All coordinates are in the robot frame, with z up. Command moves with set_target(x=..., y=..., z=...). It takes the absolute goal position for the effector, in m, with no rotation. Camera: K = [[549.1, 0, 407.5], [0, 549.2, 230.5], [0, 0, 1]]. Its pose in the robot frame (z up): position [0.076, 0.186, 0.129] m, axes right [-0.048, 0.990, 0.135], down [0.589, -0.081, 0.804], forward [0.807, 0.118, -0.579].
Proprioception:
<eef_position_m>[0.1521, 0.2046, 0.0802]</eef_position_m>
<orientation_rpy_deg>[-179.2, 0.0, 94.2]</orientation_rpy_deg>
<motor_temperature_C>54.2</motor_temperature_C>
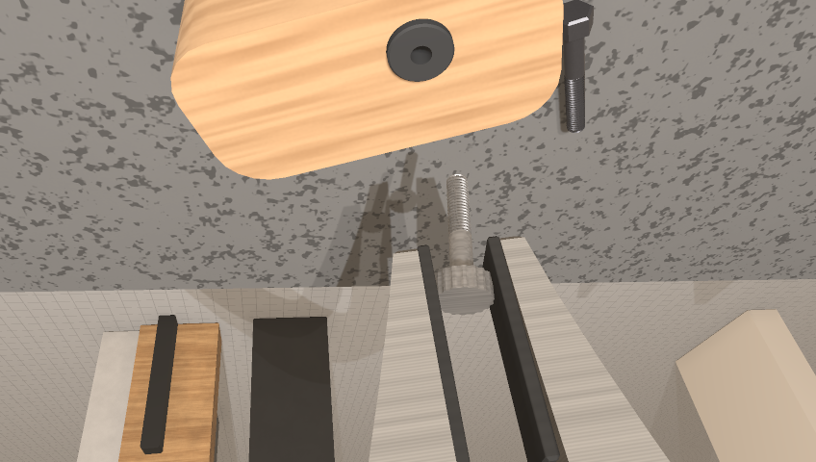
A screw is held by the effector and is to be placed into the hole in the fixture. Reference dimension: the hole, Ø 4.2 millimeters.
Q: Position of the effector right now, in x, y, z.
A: [0.1521, 0.2046, 0.0802]
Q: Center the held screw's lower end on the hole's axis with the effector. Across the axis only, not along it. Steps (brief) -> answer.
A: Now at [0.1521, 0.2046, 0.0802]
Move by [-0.0107, -0.0039, 0.0000]
x: 0.1521 - 0.0107 = 0.1414
y: 0.2046 - 0.0039 = 0.2007
z: 0.0802 + 0.0000 = 0.0802
=> set_target(x=0.1414, y=0.2007, z=0.0802)
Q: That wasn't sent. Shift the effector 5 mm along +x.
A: set_target(x=0.1571, y=0.2046, z=0.0802)
